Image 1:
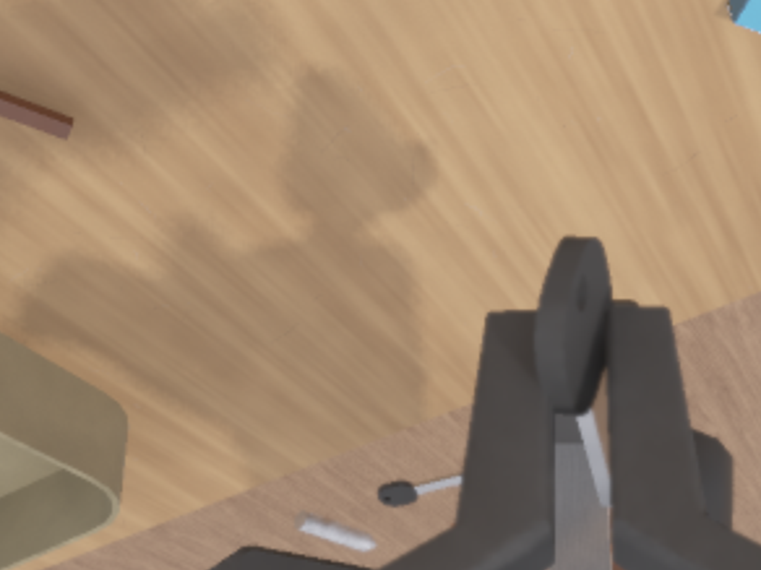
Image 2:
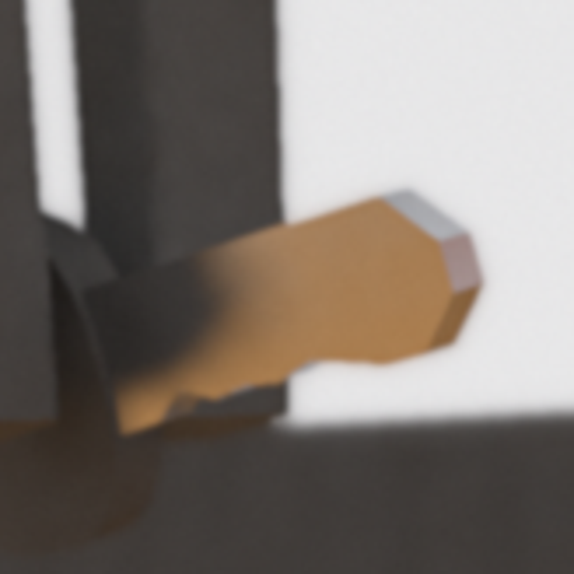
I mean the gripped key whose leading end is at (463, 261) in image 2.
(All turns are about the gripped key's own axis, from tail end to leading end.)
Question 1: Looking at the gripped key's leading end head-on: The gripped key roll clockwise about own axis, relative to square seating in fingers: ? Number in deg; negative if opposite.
-15

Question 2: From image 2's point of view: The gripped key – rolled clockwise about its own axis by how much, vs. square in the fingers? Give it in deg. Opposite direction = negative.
-15

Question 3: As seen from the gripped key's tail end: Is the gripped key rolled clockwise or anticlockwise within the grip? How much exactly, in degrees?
15° clockwise

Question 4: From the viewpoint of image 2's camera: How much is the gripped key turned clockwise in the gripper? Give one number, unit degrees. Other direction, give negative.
-15

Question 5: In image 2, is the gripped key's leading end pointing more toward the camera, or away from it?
toward
